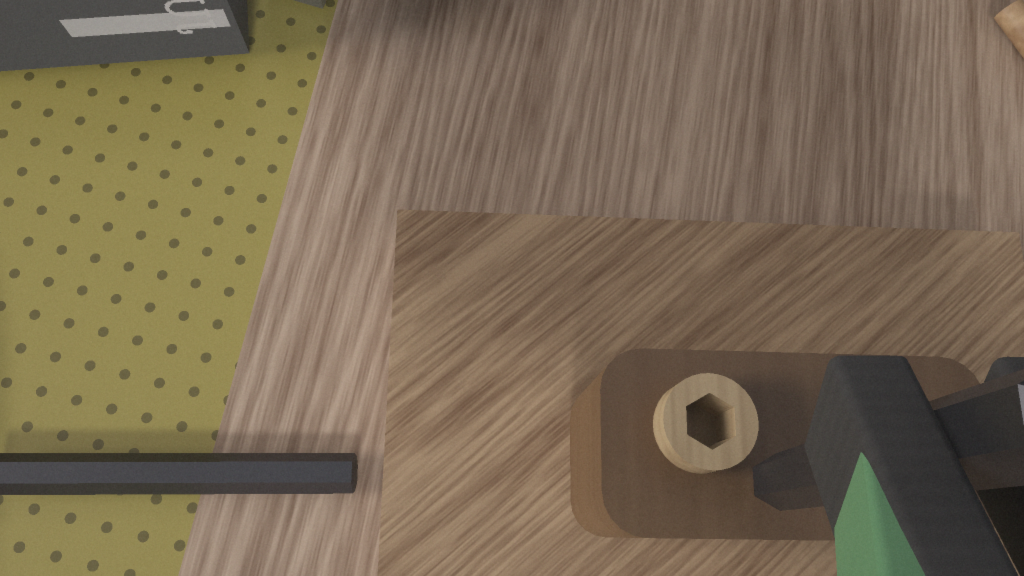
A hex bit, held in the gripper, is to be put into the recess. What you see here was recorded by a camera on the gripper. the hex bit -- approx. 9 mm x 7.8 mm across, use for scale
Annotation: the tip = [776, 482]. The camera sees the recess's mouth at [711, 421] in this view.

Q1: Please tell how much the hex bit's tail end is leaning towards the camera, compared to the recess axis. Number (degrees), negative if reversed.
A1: +4.8

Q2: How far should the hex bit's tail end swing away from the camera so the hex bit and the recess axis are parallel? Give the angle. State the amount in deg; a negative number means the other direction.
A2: +4.8

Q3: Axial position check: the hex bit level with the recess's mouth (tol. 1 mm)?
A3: Yes

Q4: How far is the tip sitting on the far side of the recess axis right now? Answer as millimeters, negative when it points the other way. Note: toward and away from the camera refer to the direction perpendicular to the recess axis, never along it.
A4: +7.1

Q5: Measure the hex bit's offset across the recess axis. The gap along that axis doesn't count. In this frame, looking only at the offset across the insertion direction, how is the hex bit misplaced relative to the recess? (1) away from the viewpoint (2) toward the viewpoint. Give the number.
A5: 1
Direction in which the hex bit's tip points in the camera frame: [0.02, 0.28, 0.96]
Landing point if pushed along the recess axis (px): [775, 482]
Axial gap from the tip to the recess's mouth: 0.4 mm

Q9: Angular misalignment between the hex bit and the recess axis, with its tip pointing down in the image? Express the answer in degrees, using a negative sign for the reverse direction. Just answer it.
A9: +1.5
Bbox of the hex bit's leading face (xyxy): [755, 459, 798, 505]
